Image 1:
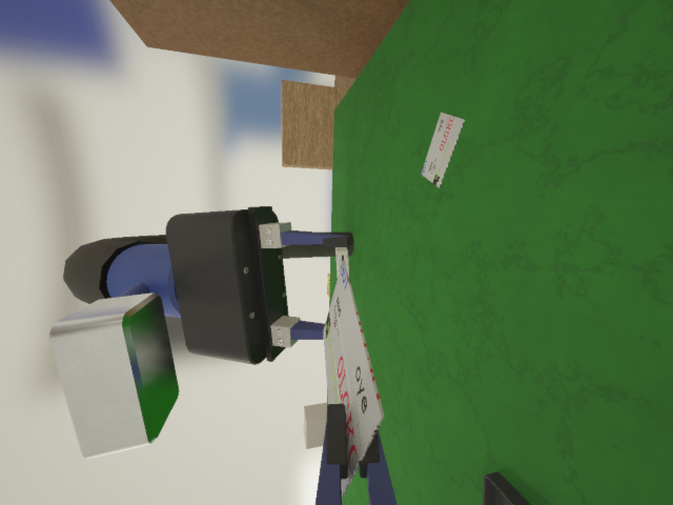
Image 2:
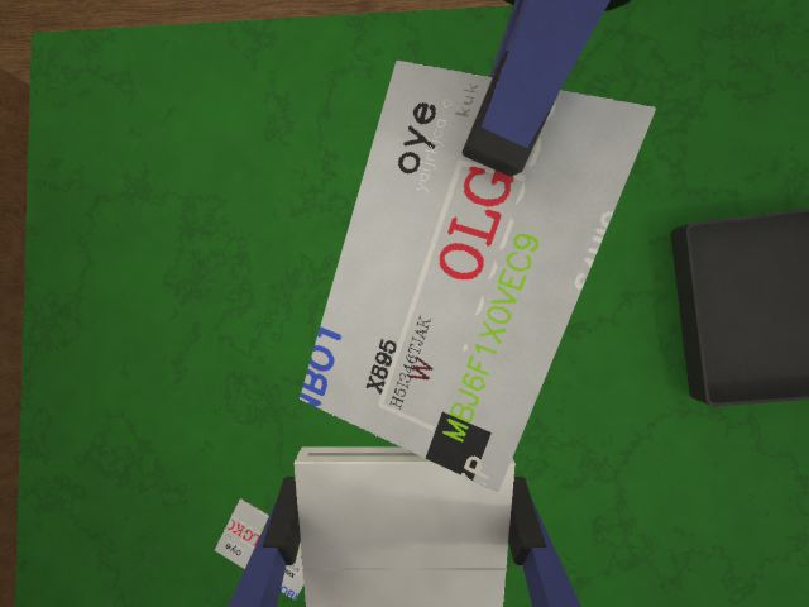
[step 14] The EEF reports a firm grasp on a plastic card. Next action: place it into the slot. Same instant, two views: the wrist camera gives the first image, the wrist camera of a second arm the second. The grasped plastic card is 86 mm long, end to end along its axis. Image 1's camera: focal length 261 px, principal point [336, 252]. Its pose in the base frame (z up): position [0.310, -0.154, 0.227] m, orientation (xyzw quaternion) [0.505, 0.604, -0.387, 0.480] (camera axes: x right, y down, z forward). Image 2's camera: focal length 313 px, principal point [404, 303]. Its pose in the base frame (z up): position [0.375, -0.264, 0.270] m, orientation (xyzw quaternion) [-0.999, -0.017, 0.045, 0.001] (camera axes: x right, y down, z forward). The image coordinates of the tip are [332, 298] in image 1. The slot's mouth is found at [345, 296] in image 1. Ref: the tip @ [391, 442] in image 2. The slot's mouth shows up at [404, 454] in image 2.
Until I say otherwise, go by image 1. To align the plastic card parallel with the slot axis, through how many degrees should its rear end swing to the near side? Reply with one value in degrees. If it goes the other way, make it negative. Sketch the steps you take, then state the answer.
If it were straight, the plastic card would be seen about 20° from end-on
It's seen about 38° from end-on
Its rear end leans 38 - 20 = 18° to the far side, so its tip points to the near side
Answer: 18
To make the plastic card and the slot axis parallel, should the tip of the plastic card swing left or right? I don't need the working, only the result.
Right
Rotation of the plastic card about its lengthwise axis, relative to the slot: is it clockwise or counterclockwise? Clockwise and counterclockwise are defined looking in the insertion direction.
Clockwise
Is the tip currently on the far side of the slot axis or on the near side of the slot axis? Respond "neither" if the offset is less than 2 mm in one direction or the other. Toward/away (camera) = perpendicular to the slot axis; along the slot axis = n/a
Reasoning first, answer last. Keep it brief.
Image 1: tip at [332, 298], slot at [345, 296]
Image 2: tip at [391, 442], slot at [404, 454]
Let g be the gap along the axis, d the offset away from image 1's camera, and s the offset to the right in image 1
s ≈ -7.7 mm
In image 1 it looks -0.6 mm out along the axis: 0.34 g + 0.94 d + 0.06 s = -0.6
In image 2 it looks 2.7 mm out along the axis: 0.79 g + 0.03 d + 0.61 s = 2.7
Solving: g = 9.5 mm, d = -3.6 mm
Answer: Near side
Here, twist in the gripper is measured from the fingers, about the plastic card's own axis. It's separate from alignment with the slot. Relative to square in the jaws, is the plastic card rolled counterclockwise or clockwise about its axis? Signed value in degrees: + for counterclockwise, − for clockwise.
-16
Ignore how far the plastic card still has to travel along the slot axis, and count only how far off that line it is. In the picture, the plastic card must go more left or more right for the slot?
More right
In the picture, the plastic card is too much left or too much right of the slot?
Too much left
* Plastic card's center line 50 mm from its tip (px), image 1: [342, 369]
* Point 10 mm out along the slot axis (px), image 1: [346, 302]
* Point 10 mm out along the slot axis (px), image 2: [404, 422]
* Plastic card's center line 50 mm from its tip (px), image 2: [457, 248]
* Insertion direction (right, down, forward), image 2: [0.00, 0.98, 0.21]
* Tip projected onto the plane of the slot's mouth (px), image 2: [392, 474]
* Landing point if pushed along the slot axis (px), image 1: [332, 292]
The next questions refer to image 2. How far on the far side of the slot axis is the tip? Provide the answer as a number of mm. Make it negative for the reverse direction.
-7.8
